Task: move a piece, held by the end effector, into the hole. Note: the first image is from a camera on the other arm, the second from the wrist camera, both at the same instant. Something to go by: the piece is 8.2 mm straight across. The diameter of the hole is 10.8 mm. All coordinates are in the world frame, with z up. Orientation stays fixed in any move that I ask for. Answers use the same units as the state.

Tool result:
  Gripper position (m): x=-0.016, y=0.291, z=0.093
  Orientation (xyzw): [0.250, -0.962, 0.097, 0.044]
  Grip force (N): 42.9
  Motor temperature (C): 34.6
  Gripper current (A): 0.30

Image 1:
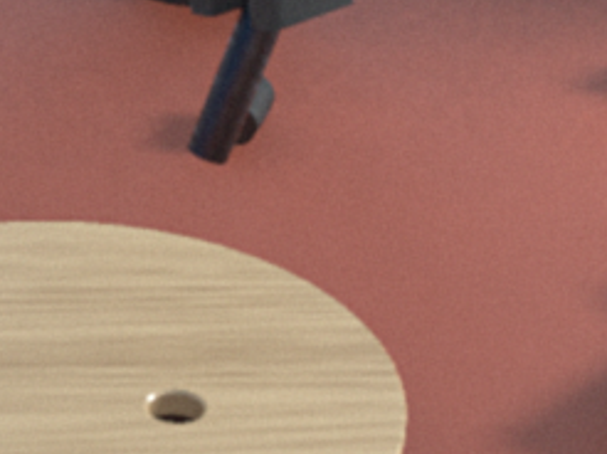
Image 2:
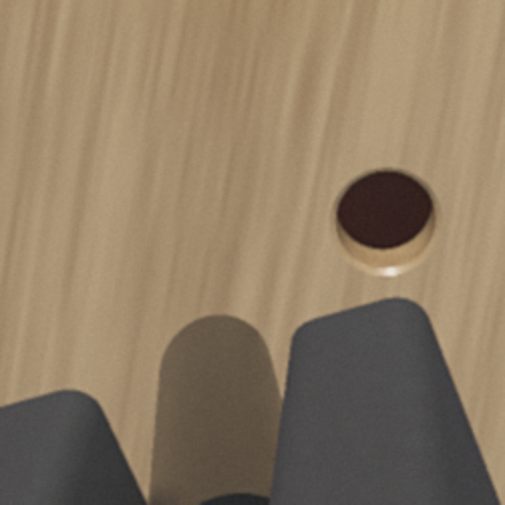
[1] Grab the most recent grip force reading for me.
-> 42.9 N
